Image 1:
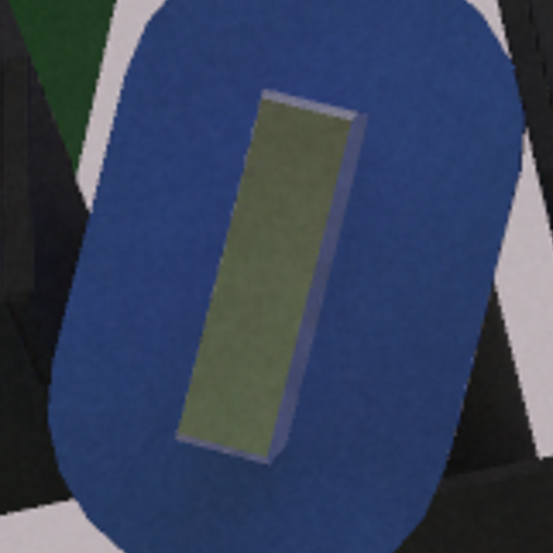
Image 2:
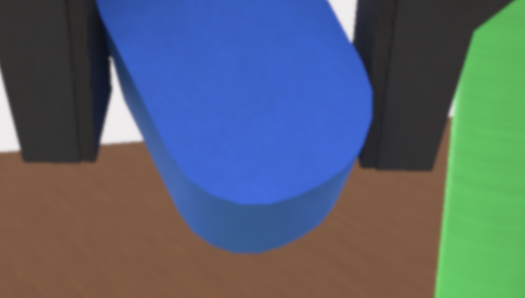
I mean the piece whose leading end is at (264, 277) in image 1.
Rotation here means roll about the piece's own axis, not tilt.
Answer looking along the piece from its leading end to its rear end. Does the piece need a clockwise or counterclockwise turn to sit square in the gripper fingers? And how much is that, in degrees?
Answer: 27 degrees counterclockwise
